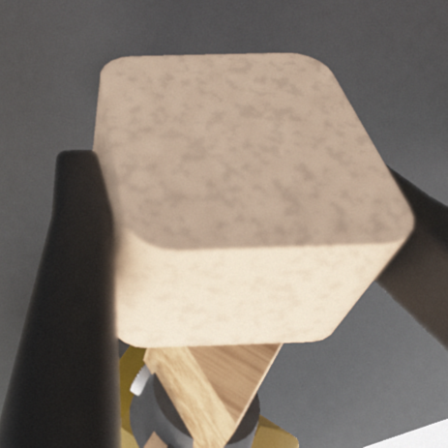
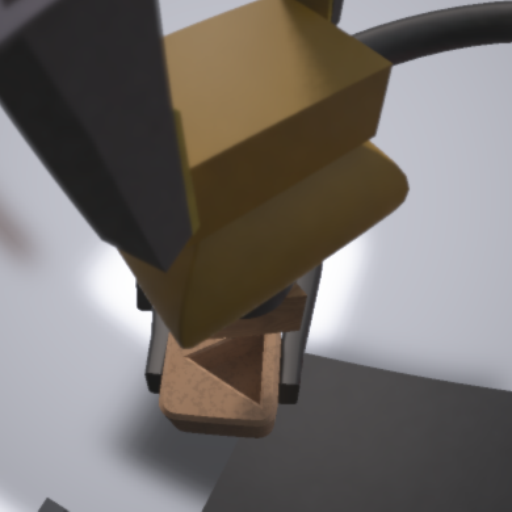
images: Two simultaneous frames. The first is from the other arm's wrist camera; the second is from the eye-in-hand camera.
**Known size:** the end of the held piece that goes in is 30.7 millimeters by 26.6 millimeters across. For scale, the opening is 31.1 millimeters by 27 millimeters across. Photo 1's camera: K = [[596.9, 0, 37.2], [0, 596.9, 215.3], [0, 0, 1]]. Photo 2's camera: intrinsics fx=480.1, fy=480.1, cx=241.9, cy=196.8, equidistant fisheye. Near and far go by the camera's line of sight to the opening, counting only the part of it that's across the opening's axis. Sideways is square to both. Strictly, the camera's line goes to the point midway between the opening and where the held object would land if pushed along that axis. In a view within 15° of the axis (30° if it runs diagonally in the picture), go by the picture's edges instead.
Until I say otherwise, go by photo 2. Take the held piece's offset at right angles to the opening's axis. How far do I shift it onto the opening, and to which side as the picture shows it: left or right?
5 mm to the left
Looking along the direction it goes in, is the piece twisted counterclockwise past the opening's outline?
Yes.
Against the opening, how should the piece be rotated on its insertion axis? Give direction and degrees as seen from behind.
Clockwise 40°
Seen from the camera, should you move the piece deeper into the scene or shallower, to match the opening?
Shallower
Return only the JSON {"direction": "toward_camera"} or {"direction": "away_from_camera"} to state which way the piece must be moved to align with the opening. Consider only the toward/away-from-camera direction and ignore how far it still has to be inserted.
{"direction": "toward_camera"}
